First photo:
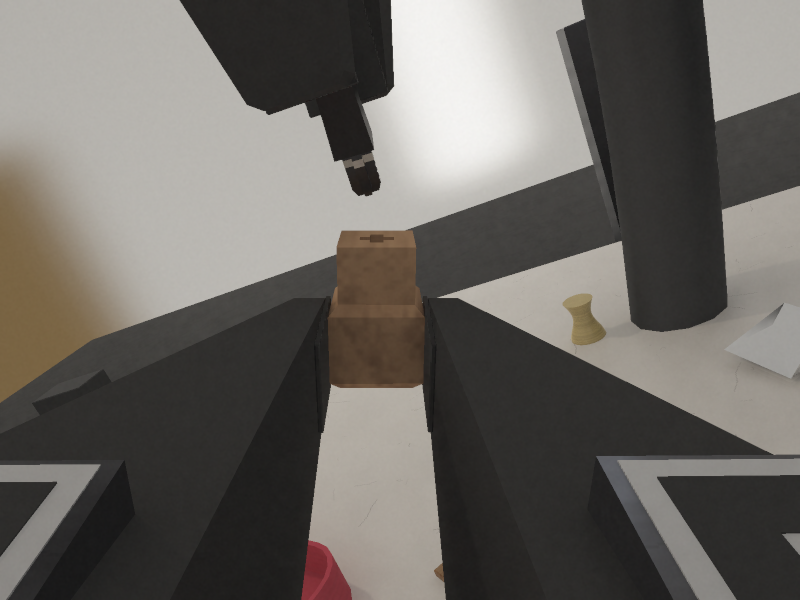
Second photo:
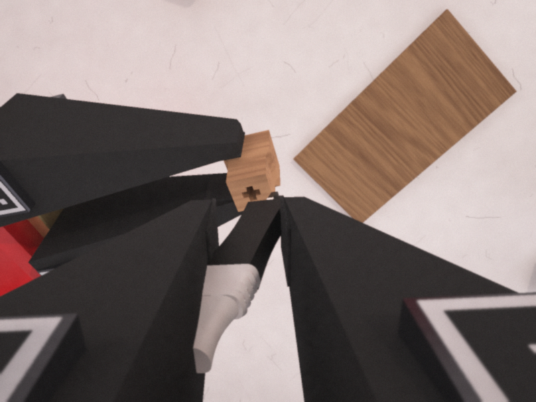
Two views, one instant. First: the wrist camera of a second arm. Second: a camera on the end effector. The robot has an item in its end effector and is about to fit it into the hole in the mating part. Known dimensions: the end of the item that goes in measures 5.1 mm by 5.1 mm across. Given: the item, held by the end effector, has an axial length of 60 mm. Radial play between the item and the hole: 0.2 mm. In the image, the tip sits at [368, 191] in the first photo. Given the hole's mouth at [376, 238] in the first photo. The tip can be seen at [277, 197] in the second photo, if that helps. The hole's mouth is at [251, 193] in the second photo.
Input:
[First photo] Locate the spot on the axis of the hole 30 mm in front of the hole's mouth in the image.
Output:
[376, 36]
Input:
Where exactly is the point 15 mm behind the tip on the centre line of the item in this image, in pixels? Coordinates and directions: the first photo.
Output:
[341, 105]
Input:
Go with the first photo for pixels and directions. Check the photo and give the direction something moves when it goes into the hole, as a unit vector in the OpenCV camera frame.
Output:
[-0.01, 0.94, 0.33]
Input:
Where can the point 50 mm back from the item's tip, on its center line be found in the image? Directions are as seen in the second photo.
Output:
[207, 315]
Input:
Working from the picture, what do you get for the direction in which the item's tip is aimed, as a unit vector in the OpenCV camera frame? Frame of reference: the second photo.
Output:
[0.27, -0.44, 0.86]
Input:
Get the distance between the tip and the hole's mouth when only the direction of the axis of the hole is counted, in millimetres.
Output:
6 mm
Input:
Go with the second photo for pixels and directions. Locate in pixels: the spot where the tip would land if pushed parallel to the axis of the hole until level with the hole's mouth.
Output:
[277, 184]
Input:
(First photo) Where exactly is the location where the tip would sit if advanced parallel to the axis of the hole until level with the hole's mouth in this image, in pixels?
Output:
[369, 227]
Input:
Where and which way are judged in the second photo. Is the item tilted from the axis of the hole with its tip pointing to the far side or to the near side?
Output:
Far side
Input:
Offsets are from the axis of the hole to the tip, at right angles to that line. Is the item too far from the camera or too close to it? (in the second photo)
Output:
Too close to the camera, by 4 mm.
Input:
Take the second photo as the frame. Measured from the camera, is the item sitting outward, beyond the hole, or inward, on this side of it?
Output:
Inward
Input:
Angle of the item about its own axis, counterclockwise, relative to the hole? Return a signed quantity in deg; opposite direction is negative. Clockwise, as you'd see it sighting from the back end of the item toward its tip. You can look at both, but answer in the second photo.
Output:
1.1
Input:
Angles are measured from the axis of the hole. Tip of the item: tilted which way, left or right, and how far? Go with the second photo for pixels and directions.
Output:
16.1° to the right
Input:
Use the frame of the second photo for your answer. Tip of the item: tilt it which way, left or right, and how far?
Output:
16.1° to the left
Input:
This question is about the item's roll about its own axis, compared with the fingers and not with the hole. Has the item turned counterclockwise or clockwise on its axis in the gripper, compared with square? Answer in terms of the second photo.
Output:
Counterclockwise
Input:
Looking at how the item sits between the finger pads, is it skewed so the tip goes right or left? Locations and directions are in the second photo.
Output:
Right
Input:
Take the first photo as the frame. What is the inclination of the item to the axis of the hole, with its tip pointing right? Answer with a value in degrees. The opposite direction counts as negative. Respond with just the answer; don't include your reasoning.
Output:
16.8
